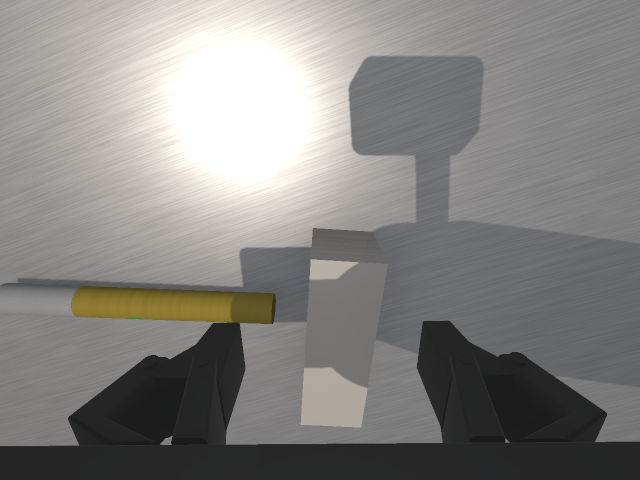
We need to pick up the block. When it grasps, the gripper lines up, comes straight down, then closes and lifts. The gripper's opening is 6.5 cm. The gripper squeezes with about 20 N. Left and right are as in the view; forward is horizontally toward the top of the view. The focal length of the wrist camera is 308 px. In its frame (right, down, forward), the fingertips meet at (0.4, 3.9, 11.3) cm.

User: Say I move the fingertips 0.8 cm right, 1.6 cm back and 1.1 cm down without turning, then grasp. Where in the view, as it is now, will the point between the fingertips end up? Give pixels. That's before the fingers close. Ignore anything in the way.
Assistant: (347, 358)

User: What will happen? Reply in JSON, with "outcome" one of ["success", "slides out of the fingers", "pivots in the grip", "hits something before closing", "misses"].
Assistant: {"outcome": "misses"}

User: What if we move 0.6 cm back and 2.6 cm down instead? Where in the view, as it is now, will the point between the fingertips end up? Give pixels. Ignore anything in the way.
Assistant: (329, 317)

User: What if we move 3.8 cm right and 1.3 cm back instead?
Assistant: (430, 374)

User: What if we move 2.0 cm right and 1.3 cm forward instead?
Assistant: (387, 315)
